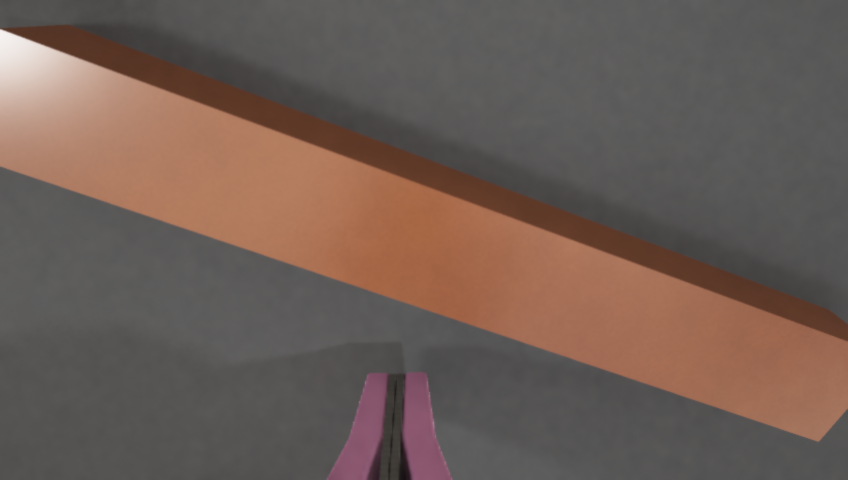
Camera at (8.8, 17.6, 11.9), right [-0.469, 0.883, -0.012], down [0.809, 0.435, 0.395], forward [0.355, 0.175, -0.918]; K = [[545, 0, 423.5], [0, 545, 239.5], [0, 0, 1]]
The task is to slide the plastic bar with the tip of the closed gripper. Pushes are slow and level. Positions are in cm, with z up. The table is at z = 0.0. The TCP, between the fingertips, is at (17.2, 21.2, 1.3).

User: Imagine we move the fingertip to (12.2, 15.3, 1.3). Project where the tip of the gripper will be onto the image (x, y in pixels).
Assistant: (243, 112)

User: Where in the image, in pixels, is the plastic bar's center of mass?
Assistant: (467, 246)

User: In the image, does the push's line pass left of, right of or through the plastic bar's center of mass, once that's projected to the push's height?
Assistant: Left of it

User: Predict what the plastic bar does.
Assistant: It slides, and turns clockwise by about 20° (seen from above).
